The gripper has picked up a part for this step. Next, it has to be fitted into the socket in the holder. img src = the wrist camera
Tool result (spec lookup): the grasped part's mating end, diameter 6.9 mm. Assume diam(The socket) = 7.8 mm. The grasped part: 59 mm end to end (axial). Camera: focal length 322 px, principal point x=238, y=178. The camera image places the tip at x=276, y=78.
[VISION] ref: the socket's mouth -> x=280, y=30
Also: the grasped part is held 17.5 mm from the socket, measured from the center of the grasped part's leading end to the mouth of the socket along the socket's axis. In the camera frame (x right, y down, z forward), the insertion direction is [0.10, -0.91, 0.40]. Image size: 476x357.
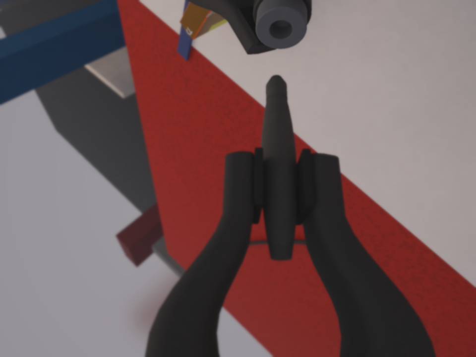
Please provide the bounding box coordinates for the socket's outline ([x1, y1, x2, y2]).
[269, 20, 292, 39]
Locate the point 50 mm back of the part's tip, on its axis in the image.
x=280, y=225
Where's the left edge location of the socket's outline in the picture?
x=269, y=30
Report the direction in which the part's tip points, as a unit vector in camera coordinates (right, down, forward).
[0.03, -0.91, 0.42]
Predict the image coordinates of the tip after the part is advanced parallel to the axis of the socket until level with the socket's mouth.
x=278, y=39
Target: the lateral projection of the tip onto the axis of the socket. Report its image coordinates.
x=278, y=70
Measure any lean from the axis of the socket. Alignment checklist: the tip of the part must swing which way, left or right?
right
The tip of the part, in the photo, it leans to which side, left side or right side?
left
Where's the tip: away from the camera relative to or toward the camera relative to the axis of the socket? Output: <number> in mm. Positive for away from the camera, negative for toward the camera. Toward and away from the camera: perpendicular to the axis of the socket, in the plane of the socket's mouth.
4.0
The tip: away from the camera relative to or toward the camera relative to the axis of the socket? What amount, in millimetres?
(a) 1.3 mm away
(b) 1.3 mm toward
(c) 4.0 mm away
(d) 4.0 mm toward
c
